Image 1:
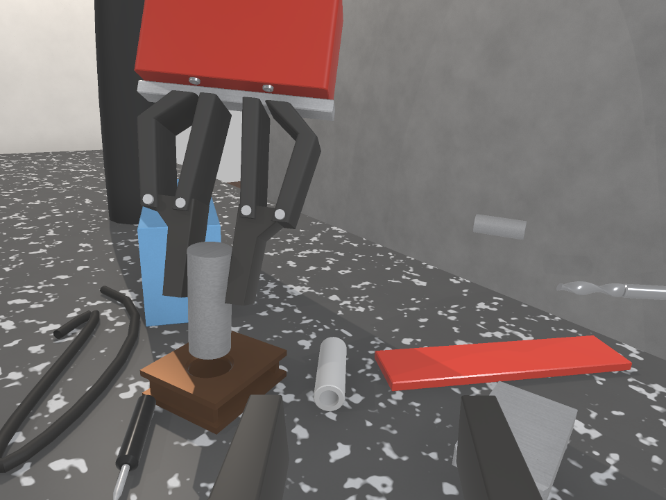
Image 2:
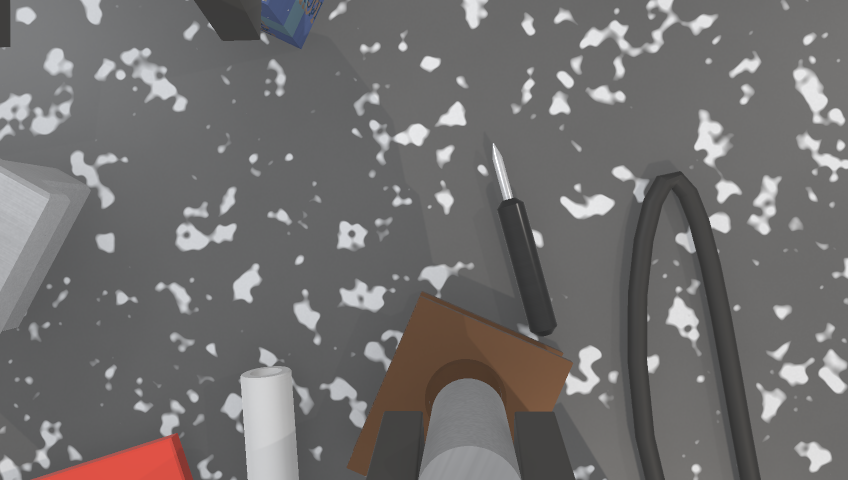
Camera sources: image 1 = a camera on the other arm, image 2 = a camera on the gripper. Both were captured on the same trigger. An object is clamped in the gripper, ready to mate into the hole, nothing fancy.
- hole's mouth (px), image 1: (209,364)
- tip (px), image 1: (209,347)
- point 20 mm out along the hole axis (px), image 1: (208,327)
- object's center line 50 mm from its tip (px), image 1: (210,252)
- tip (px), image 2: (468,415)
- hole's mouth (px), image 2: (465,399)
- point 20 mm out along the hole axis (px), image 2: (469,423)
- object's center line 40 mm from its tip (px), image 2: (469,475)
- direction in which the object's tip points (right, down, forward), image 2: [0.07, 0.00, 1.00]
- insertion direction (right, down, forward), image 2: [0.02, -0.02, 1.00]
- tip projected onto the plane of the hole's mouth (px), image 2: (466,406)
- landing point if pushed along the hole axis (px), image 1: (210,362)

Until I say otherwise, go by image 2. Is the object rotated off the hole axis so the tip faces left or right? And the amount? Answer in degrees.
right, 3°

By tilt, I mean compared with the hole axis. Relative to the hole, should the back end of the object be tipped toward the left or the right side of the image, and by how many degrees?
Toward the right side, 3 degrees

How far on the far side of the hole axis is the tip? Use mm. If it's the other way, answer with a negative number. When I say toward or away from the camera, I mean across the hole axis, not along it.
2

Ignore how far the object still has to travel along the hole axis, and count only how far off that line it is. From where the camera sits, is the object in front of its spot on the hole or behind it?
behind

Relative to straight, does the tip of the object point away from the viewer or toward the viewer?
away

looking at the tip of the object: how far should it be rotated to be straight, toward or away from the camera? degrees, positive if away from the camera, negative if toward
-2°

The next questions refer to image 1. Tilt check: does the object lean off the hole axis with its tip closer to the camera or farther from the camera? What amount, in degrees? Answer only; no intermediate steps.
farther, 2°

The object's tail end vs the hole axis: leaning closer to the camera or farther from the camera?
closer
